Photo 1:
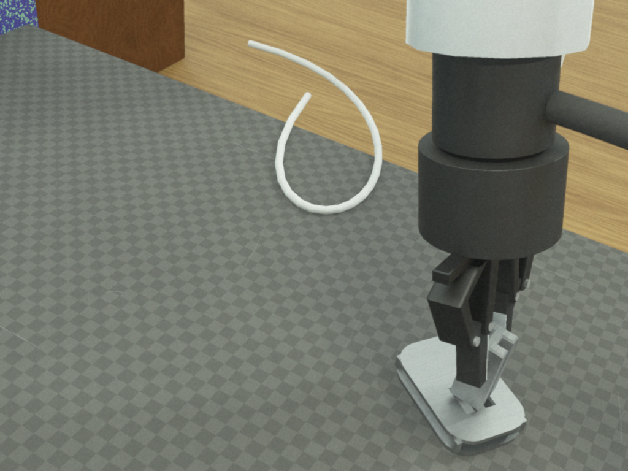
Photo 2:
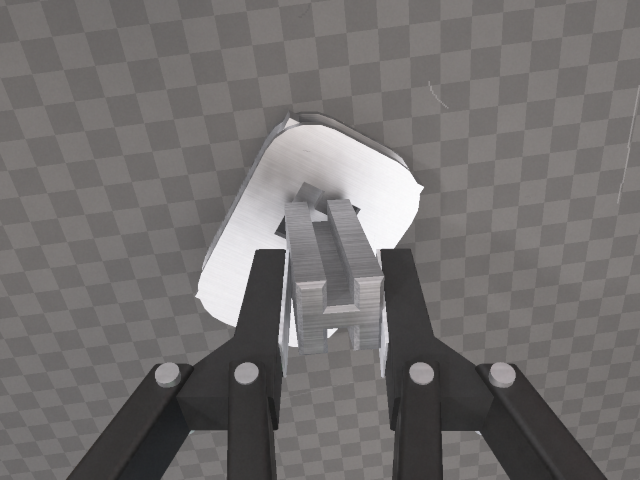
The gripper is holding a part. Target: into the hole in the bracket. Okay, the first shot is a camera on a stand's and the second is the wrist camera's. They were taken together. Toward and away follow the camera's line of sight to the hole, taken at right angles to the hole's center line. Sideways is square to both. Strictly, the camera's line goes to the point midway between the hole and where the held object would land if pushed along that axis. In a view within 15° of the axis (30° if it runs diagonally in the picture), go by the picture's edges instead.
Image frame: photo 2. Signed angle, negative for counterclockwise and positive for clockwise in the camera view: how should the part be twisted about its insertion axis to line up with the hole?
29.8°

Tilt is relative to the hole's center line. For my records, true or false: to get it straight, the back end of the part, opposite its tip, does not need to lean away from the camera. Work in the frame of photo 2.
False

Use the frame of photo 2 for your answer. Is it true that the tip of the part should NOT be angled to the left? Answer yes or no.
yes

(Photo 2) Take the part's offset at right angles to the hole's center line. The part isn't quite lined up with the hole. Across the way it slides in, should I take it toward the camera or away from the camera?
toward

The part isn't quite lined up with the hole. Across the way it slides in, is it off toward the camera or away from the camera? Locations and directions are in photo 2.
away
